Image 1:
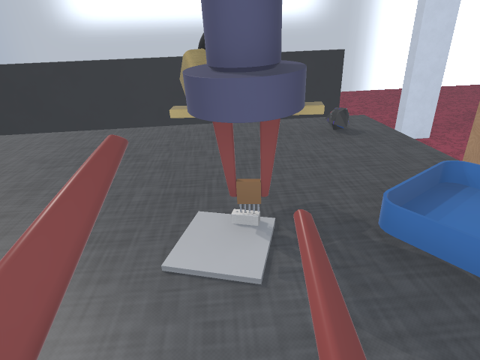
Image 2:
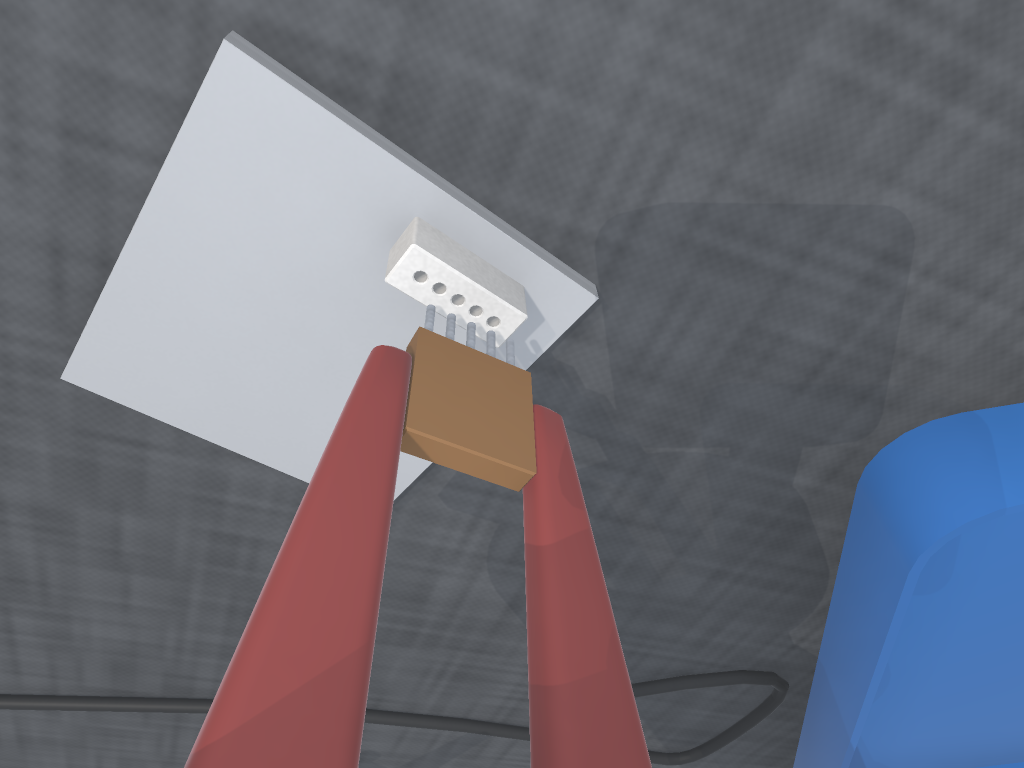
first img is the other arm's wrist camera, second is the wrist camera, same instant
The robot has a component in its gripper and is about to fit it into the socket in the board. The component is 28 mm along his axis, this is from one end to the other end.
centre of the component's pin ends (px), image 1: (249, 211)
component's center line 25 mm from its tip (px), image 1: (248, 183)

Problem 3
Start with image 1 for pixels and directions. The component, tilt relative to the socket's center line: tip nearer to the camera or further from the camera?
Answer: further

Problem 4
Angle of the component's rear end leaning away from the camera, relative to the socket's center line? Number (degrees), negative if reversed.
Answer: -3
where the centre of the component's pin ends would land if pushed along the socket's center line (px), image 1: (249, 213)
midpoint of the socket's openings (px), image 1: (245, 212)
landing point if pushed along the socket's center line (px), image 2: (471, 317)
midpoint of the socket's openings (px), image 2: (458, 300)
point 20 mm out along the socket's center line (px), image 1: (244, 190)

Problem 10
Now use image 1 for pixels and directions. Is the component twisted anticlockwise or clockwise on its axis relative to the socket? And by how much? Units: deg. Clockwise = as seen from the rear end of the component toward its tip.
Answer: anticlockwise, 9°

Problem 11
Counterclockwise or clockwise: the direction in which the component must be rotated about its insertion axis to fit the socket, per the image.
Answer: clockwise
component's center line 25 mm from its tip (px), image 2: (466, 444)

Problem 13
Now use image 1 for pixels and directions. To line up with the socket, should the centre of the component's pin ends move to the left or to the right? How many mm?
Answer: left, 3.2 mm

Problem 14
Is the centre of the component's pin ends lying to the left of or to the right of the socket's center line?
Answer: right
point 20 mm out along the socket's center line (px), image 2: (456, 383)
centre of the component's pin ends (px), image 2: (471, 325)
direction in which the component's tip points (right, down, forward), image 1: [0.05, 0.88, 0.47]

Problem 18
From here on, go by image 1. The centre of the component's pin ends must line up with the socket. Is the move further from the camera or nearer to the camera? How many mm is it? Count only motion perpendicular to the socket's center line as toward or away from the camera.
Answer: further, 2.2 mm

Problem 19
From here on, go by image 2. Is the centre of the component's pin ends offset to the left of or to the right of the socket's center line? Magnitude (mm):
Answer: right, 2.1 mm

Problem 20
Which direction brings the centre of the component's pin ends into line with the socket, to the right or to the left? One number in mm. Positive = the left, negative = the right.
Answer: 2.1

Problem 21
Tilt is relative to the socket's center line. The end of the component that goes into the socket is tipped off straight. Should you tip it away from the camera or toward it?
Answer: away
